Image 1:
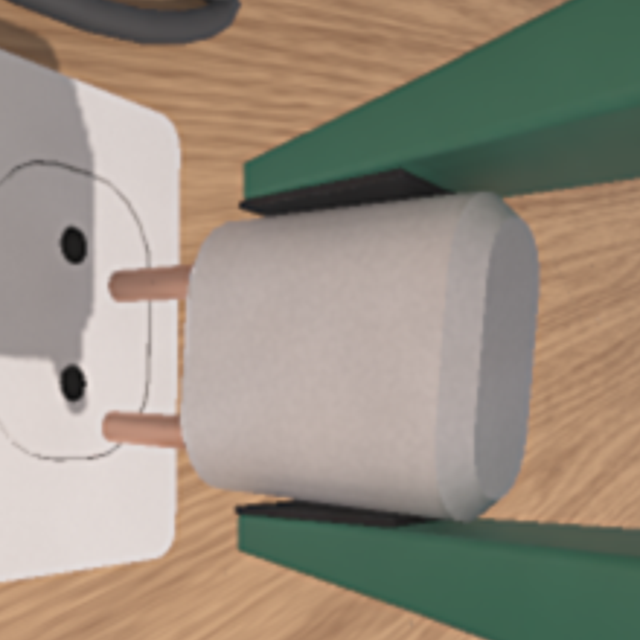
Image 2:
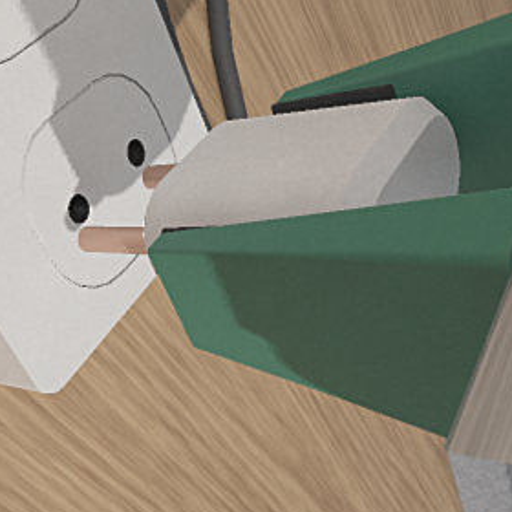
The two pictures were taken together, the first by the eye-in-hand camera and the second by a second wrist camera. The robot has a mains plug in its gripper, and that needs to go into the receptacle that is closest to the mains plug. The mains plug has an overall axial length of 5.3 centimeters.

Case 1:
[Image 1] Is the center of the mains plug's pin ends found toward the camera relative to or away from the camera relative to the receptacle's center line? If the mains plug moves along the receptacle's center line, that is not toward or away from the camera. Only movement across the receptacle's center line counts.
Away

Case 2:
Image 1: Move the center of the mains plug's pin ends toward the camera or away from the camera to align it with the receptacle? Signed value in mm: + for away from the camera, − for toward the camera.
-1.4

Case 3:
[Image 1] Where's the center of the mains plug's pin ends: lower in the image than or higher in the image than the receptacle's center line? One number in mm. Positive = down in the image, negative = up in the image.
6.2

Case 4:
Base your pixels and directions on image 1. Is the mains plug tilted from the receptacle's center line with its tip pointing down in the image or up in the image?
Up

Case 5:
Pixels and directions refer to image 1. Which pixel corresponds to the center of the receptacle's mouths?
x=73, y=314

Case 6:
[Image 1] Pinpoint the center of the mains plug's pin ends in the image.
x=113, y=356

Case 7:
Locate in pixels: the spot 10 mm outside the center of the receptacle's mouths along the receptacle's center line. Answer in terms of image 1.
x=126, y=308

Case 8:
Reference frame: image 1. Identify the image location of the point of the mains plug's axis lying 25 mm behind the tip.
x=266, y=358

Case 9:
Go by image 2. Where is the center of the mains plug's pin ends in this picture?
x=118, y=207

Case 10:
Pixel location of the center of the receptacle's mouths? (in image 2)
x=108, y=180

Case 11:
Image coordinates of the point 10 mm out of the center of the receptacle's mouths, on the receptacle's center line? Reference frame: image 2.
x=149, y=175

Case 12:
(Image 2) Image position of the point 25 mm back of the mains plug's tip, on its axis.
x=234, y=204

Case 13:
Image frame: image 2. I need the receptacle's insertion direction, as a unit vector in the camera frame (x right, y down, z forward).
[-0.72, -0.04, 0.69]

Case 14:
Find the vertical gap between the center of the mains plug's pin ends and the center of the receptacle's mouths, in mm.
5.5

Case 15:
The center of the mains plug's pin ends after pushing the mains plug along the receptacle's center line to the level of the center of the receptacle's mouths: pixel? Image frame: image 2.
x=95, y=208

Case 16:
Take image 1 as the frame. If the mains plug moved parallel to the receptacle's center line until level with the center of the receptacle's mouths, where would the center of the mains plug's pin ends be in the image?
x=84, y=358

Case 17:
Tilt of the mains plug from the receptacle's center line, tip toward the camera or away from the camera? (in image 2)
Away
